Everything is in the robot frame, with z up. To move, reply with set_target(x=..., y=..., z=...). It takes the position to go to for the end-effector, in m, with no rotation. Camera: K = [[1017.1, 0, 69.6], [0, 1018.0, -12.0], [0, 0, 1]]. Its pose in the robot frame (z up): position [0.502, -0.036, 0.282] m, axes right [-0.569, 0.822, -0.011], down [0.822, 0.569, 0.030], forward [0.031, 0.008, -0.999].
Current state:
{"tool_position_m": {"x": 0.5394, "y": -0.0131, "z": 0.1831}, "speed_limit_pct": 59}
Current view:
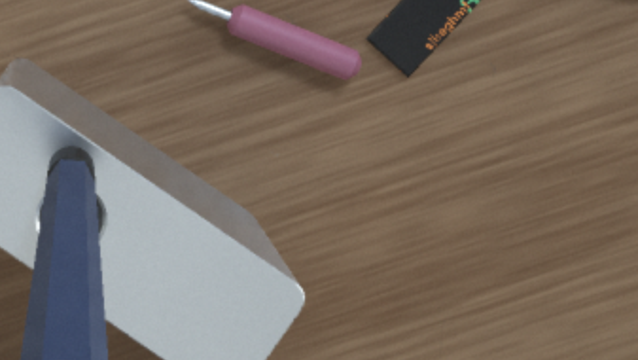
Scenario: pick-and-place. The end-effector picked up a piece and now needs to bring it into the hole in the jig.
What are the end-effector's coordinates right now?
{"x": 0.5394, "y": -0.0131, "z": 0.1831}

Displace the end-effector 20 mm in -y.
set_target(x=0.5394, y=-0.0331, z=0.1831)
